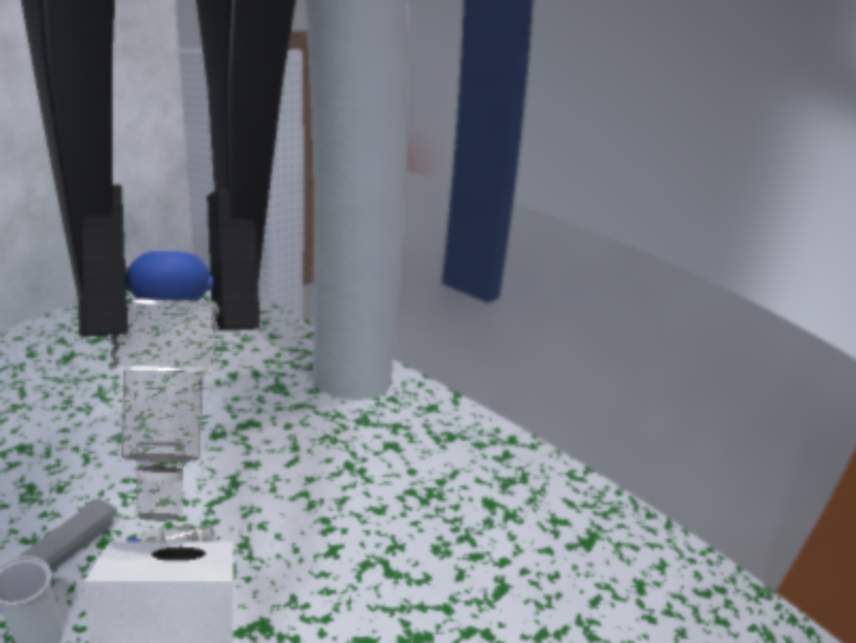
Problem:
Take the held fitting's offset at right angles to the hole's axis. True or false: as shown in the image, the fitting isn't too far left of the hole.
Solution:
False
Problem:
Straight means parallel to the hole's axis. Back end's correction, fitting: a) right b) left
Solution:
b
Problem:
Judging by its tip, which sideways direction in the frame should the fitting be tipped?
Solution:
Right
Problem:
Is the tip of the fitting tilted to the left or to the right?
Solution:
The tip is tilted to the left.
